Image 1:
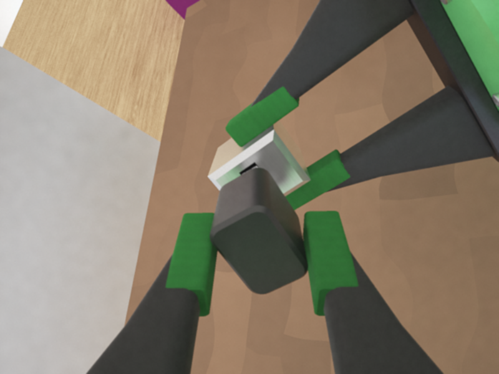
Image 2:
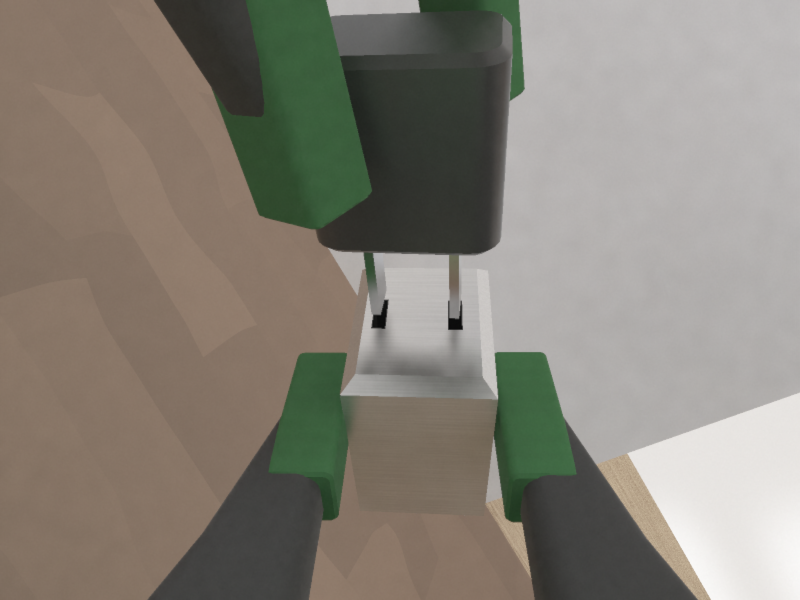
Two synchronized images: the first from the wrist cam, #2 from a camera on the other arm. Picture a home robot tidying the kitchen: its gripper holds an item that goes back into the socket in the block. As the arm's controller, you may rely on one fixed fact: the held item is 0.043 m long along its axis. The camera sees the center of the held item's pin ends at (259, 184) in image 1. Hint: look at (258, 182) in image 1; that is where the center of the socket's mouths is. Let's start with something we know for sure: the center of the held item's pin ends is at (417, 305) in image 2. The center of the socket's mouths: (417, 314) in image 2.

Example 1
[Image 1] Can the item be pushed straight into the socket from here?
Not yet. Twist the item 4.3° counterclockwise, as seen from its tail end. Then slide it straight in.
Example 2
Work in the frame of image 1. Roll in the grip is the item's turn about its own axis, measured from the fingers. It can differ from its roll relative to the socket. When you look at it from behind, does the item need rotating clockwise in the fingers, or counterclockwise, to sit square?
clockwise
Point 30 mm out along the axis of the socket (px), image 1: (258, 222)
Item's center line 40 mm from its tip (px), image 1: (259, 249)
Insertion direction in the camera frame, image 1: [0.03, -0.41, 0.91]
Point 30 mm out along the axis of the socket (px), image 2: (413, 150)
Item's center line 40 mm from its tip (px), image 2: (401, 54)
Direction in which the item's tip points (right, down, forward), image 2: [0.07, 0.75, 0.66]
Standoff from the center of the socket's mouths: 2 mm
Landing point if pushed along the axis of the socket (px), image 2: (417, 315)
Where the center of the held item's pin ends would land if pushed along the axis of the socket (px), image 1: (259, 182)
